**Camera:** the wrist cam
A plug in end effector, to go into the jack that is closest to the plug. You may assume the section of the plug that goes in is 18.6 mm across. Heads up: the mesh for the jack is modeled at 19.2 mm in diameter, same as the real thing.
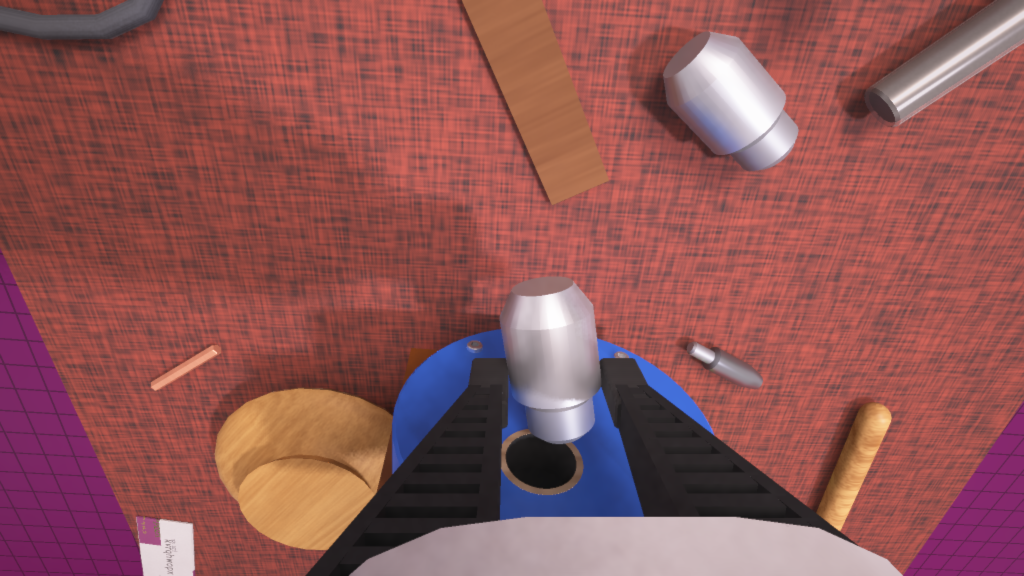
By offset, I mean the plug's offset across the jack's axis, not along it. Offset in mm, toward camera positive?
-8.4 mm
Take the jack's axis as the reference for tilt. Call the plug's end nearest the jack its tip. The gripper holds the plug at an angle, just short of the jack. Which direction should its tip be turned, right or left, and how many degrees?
Left, 16.9 degrees
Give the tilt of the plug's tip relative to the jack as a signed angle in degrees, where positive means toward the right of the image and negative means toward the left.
+16.9°
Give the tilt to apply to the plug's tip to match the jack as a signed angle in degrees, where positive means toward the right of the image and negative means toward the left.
-16.9°
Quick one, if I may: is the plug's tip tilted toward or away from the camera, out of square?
Toward
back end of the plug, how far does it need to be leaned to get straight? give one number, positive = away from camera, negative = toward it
-9.1°
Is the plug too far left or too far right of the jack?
right
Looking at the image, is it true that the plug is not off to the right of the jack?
No
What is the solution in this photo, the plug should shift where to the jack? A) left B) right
A
